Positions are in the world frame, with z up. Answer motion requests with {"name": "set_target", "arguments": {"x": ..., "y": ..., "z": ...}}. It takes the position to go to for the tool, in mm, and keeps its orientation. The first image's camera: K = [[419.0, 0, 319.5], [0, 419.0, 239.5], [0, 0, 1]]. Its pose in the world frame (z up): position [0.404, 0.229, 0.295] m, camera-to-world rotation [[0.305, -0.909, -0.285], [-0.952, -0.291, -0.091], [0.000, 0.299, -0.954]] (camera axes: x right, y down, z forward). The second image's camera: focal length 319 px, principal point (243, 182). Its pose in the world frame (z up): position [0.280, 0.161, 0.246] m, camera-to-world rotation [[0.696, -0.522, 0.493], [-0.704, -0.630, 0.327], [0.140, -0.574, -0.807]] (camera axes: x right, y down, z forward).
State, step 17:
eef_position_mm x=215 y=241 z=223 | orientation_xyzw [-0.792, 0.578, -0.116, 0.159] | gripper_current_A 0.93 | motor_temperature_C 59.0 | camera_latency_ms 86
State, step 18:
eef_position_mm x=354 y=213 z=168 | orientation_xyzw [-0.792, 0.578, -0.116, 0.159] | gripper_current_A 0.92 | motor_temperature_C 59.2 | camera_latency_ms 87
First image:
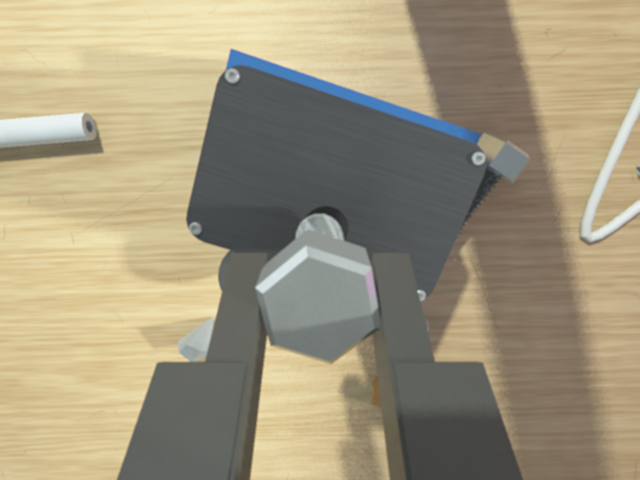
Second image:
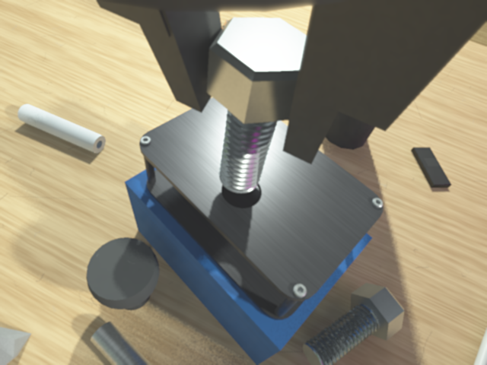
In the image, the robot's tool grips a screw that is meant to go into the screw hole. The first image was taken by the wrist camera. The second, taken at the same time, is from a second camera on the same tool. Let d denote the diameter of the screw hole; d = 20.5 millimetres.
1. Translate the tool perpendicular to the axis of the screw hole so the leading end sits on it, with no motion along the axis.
{"name": "set_target", "arguments": {"x": 355, "y": 211, "z": 168}}

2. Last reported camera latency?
87 ms

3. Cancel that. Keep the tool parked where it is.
{"name": "set_target", "arguments": {"x": 354, "y": 213, "z": 168}}
